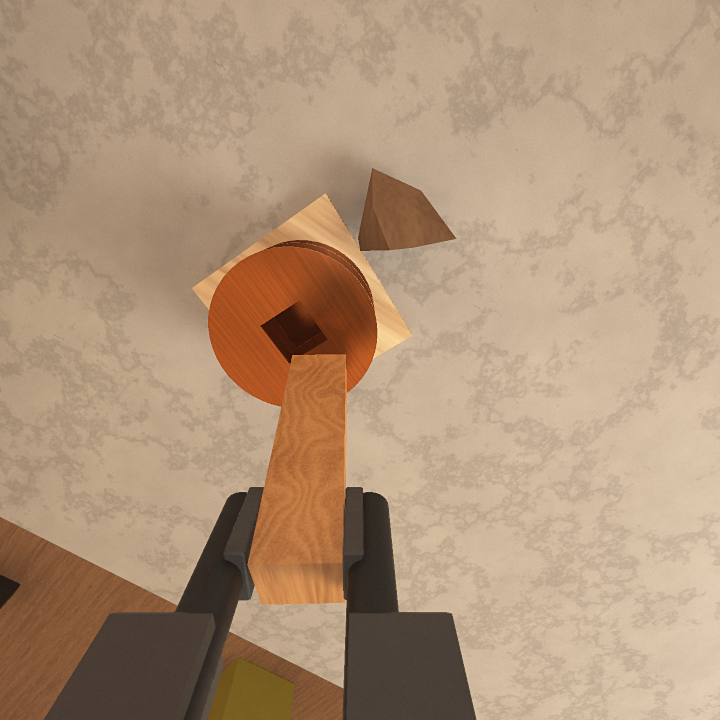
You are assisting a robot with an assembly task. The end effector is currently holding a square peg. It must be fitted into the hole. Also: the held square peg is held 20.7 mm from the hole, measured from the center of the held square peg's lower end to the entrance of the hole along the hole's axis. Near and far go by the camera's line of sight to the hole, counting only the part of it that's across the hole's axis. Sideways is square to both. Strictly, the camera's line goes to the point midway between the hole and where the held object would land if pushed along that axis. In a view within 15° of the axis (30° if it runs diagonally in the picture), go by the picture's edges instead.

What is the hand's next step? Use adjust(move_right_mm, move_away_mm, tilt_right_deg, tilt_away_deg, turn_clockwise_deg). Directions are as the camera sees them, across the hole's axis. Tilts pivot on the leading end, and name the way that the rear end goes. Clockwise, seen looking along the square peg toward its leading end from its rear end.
adjust(-19.9, -8.9, -6, -13, -32)
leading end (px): [320, 375]
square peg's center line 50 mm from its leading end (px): [312, 456]
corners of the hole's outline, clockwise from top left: [260, 325], [299, 300], [327, 340], [289, 363]
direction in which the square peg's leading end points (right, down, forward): [-0.02, -0.59, 0.81]
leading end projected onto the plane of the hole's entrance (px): [324, 359]
